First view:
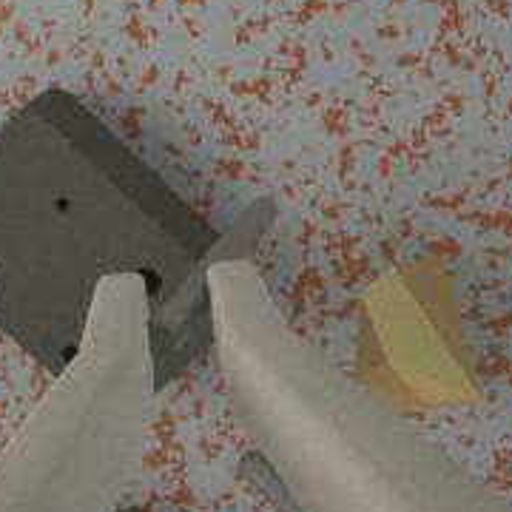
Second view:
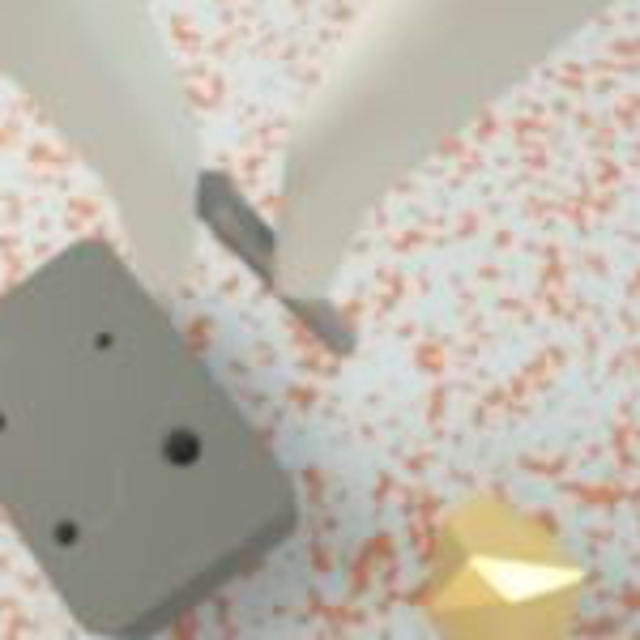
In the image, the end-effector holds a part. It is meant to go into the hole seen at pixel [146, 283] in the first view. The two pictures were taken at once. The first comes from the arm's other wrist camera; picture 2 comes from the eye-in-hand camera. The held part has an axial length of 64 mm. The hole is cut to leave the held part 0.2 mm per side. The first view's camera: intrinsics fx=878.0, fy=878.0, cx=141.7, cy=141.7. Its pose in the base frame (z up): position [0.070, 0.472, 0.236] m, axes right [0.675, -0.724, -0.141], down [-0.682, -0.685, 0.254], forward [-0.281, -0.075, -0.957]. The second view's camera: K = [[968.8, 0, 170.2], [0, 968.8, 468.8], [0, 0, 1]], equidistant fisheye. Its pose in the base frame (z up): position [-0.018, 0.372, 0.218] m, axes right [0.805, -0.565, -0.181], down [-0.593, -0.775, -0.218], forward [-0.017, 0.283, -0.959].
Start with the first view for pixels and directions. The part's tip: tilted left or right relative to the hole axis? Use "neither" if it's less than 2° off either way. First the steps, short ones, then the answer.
Tip at (263, 210)
50 mm back along its center line: (187, 304)
If it were straight, that would be at (260, 302)
The difference has a component of 71.0 px left
At about 5.52 px/mm, that's 71.0 / 5.52 = 12.9 mm
Its back end leans asin(12.9 / 50) = 15° that way, so its tip points right
Answer: right
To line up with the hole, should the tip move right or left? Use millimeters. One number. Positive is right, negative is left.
-24.3
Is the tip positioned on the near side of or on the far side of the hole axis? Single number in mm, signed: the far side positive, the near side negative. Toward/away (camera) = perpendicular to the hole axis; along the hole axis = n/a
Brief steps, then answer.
The first view: tip at (263, 210), hole at (146, 283)
The second view: tip at (341, 340), hole at (182, 447)
Let g be the gap along the axis, d the offset away from the first view's camera, and s the offset to the right in the first view
s ≈ 24.3 mm
In the first view it looks -24.8 mm out along the axis: 0.43 g + 0.9 d - 0.11 s = -24.8
In the second view it looks -0.9 mm out along the axis: 0.29 g - 0.54 d - 0.79 s = -0.9
Solving: g = 9.2 mm, d = -29.0 mm
Answer: -29.0
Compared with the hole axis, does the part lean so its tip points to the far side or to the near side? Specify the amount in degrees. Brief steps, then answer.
Tip at (263, 210)
50 mm back along its center line: (187, 304)
If it were straight, that would be at (260, 302)
The difference has a component of 22.8 px to the far side
At about 5.02 px/mm, that's 22.8 / 5.02 = 4.5 mm
Its back end leans asin(4.5 / 50) = 5° that way, so its tip points to the near side
Answer: 5° to the near side
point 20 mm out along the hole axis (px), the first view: (135, 318)
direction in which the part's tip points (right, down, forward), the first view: [0.40, -0.28, 0.87]
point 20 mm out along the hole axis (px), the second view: (164, 421)
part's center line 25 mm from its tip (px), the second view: (300, 293)
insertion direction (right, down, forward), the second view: [0.18, 0.22, 0.96]
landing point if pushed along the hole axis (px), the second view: (342, 356)
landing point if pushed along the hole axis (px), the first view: (263, 198)
